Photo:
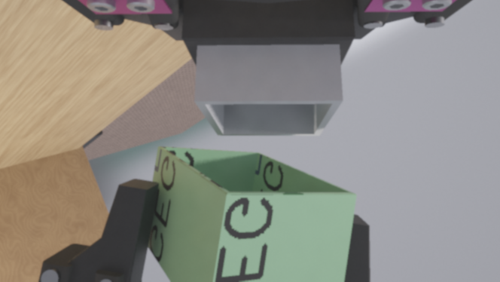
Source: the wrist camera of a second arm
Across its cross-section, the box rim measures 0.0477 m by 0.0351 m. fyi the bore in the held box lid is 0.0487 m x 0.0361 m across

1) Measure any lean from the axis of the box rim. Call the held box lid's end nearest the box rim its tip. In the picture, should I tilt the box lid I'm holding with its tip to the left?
Yes

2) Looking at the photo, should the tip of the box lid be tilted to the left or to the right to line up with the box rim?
To the left.

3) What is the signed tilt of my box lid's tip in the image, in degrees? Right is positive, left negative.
9°

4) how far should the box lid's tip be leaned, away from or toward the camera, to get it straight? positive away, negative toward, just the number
+16°

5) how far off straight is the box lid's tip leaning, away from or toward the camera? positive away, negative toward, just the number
-16°

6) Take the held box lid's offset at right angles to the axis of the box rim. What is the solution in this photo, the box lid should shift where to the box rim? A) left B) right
B

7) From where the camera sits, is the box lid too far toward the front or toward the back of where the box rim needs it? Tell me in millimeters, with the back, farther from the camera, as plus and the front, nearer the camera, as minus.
+6 mm

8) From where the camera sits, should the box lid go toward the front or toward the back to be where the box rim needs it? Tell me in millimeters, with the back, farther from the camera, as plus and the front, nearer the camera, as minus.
-6 mm

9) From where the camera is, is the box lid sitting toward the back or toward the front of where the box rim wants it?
back
